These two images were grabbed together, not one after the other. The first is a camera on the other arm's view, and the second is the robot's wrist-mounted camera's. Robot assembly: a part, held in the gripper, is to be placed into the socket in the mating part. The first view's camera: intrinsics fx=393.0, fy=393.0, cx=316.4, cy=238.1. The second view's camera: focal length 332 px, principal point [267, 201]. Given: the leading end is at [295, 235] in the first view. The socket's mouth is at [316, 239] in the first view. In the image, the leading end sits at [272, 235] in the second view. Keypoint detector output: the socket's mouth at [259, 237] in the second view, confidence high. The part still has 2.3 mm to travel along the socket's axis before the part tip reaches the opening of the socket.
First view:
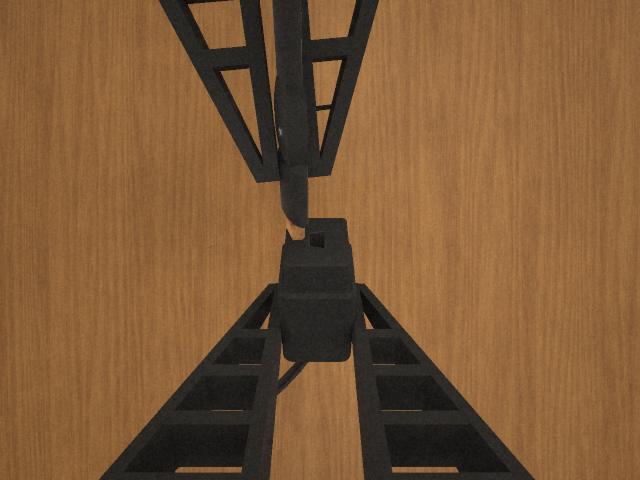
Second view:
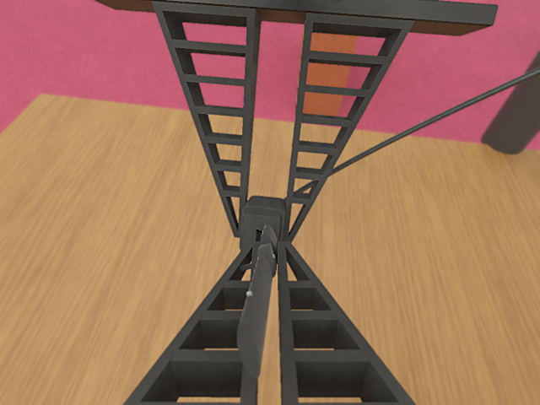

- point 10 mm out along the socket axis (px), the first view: [316, 198]
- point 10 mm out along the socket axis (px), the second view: [257, 246]
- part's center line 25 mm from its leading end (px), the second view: [266, 262]
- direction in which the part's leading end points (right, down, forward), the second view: [0.07, -0.19, 0.98]
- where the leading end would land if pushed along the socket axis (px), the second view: [272, 233]
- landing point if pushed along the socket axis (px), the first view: [295, 244]
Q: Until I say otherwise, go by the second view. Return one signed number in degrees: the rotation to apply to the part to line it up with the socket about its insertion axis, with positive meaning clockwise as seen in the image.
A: 20
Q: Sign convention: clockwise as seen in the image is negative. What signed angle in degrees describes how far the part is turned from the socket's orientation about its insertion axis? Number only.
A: 20
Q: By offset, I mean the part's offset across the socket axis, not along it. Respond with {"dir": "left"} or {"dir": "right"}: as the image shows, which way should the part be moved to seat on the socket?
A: {"dir": "left"}
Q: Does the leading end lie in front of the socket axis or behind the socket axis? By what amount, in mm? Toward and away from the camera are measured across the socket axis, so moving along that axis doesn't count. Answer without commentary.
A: in front, 2.4 mm
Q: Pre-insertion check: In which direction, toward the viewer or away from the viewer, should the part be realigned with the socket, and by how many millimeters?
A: Away from the viewer, 2.4 mm
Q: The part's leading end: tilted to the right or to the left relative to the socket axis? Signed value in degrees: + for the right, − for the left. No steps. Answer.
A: 0
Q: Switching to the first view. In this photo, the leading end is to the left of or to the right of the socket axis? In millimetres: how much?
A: left, 4.4 mm
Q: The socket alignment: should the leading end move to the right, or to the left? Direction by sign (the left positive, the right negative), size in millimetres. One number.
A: -4.4
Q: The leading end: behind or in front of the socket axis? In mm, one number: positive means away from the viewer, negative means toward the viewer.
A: -1.6
